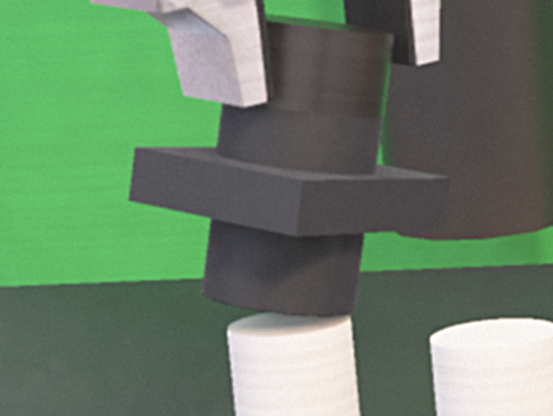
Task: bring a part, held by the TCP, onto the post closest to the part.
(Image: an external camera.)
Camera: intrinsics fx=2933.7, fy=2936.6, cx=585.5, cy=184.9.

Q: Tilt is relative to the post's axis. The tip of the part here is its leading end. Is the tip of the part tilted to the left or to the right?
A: The tip is tilted to the left.
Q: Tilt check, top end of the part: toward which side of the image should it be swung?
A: Left
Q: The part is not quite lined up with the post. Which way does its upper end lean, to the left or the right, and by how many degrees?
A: To the right, 13°
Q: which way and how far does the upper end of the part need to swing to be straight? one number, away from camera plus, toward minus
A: -3°
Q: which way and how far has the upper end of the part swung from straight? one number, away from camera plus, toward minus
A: +3°
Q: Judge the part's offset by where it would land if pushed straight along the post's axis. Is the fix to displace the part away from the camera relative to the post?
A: No
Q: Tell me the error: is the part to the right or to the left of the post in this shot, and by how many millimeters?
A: To the left, 2 millimeters
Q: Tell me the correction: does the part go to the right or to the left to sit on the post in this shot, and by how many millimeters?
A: To the right, 2 millimeters
